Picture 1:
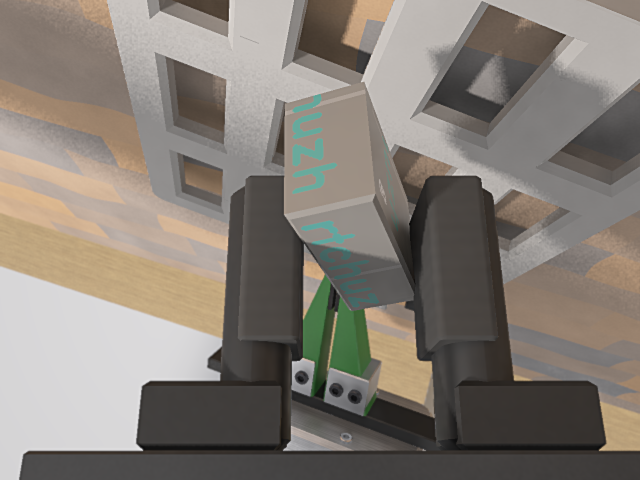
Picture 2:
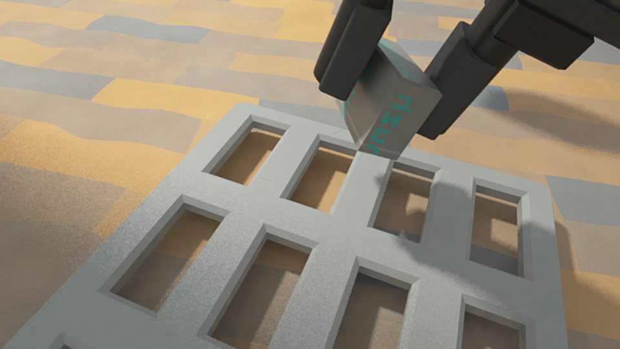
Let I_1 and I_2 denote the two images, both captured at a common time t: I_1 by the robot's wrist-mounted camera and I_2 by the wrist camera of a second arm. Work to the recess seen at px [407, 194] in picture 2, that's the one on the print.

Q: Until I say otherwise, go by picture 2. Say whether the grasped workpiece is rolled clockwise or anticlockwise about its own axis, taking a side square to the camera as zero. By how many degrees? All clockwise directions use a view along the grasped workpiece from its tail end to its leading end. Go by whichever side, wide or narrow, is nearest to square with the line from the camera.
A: anticlockwise, 32°

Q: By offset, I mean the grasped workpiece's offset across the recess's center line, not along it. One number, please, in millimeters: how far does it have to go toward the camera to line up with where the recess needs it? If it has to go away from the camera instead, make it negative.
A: +0.8 mm

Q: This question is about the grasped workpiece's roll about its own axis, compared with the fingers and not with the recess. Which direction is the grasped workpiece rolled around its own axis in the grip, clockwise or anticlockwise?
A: anticlockwise

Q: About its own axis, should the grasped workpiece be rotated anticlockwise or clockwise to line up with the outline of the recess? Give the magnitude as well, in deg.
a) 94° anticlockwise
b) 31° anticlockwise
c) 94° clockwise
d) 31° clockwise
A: d

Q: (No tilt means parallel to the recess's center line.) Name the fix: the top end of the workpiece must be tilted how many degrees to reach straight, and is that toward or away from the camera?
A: 14 degrees toward the camera

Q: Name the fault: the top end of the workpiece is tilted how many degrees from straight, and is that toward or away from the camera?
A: 14 degrees away from the camera

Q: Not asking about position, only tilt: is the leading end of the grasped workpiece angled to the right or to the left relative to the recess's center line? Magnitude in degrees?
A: left, 18°

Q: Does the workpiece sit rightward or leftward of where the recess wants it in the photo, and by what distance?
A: Leftward, 23.3 mm
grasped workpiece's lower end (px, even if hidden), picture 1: [352, 153]
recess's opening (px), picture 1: [485, 87]
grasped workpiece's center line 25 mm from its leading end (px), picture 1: [360, 257]
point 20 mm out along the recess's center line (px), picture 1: [466, 161]
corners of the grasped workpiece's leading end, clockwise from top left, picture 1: [290, 102], [361, 82], [403, 195], [345, 208]
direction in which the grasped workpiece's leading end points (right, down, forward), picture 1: [-0.03, -0.84, 0.55]
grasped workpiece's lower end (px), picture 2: [360, 125]
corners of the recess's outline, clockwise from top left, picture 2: [395, 157], [436, 169], [422, 240], [373, 224]
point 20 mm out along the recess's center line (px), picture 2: [420, 158]
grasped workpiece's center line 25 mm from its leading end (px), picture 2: [397, 62]
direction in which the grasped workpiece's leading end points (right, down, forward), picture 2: [-0.40, 0.73, 0.56]
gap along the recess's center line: 27.6 mm
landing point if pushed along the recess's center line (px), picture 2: [351, 178]
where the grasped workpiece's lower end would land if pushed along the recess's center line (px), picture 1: [388, 50]

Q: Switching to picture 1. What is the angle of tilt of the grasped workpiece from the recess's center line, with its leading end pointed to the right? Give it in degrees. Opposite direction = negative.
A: -19
